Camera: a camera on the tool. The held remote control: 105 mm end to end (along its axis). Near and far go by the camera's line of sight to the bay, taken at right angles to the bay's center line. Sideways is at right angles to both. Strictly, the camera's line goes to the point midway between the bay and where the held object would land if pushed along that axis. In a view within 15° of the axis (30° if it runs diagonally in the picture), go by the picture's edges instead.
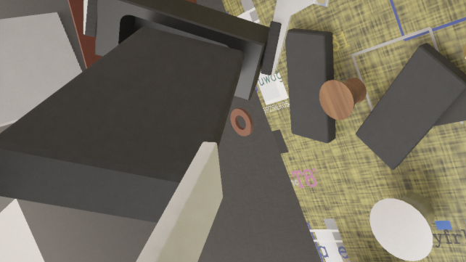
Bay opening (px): (175,49)
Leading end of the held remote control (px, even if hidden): (192,53)
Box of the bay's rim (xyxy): [118, 16, 231, 80]
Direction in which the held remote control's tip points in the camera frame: [-0.08, -0.39, 0.92]
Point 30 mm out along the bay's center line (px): (147,78)
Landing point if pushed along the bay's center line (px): (194,50)

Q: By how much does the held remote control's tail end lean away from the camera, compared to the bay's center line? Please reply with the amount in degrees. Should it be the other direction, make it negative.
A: -10.0

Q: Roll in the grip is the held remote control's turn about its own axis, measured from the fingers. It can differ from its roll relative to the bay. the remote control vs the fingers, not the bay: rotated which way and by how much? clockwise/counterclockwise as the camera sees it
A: clockwise, 15.5°

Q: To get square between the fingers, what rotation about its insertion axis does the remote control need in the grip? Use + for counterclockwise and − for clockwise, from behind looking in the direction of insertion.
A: 15.5°

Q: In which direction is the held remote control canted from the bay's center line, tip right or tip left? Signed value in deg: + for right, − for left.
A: -1.3
